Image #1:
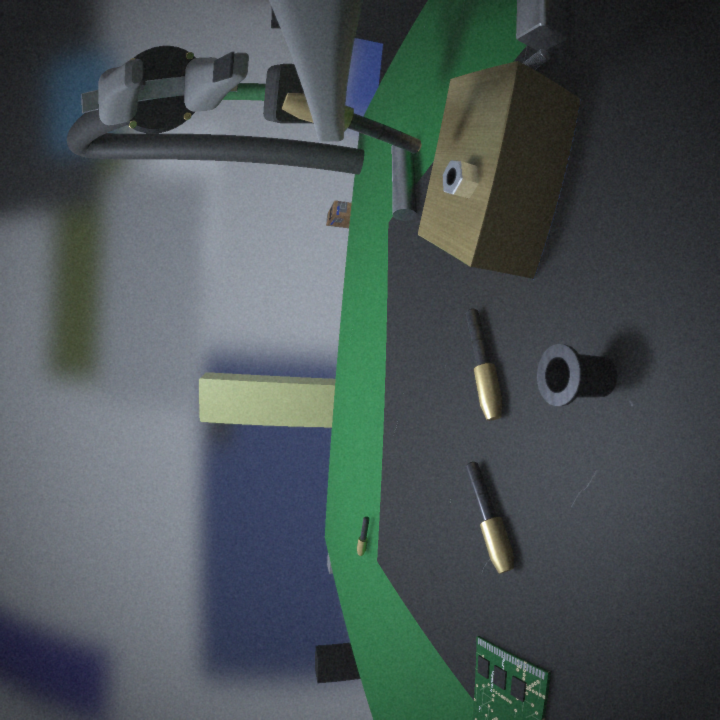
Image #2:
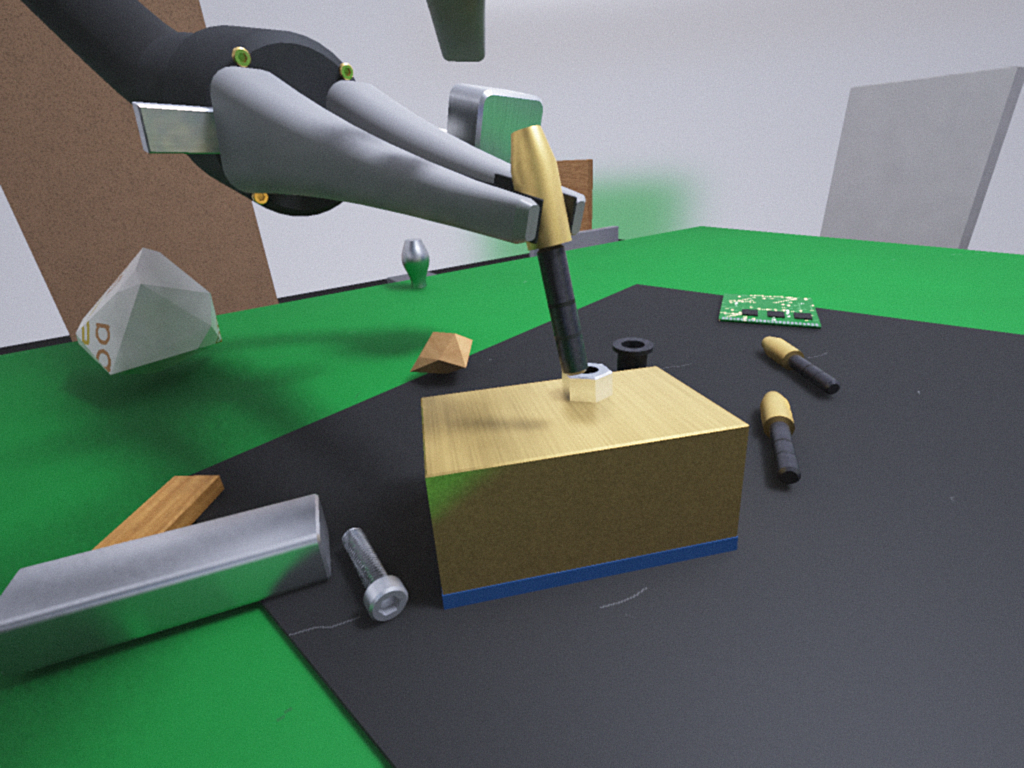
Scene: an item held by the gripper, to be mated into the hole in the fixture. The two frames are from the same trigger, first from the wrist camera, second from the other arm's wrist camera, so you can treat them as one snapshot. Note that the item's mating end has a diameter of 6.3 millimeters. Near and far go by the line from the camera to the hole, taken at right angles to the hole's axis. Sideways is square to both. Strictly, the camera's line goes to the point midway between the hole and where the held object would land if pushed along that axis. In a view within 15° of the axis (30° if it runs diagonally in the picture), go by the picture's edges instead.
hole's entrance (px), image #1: [451, 176]
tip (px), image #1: [418, 147]
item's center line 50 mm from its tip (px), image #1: [294, 103]
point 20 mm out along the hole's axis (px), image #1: [399, 163]
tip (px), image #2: [575, 372]
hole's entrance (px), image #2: [586, 369]
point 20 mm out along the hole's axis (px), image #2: [585, 299]
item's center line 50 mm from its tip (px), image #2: [529, 148]
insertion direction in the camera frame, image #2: [0.07, 0.93, 0.35]
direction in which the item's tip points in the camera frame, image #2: [0.23, 0.93, 0.29]
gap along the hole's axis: 0.67 cm
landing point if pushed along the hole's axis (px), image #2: [576, 398]
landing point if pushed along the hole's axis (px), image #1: [433, 151]
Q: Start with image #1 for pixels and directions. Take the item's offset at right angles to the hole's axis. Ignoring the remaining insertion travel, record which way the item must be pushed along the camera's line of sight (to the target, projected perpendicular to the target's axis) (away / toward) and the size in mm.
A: Toward, 19.6 mm
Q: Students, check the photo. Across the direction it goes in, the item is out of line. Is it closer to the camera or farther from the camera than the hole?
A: Farther
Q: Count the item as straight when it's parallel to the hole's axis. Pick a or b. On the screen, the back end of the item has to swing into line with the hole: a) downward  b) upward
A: a
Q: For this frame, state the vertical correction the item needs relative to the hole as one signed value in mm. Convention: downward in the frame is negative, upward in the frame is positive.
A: -7.7 mm
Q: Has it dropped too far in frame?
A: No
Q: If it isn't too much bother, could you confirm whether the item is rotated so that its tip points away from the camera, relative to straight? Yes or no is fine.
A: Yes
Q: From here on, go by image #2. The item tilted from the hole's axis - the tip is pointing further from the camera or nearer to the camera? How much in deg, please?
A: nearer, 2 deg
